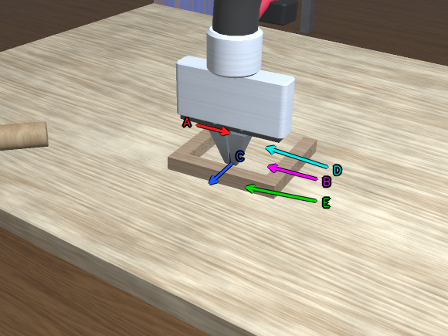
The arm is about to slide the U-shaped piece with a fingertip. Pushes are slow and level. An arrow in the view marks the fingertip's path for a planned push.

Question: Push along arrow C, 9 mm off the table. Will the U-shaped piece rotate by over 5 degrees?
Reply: No.
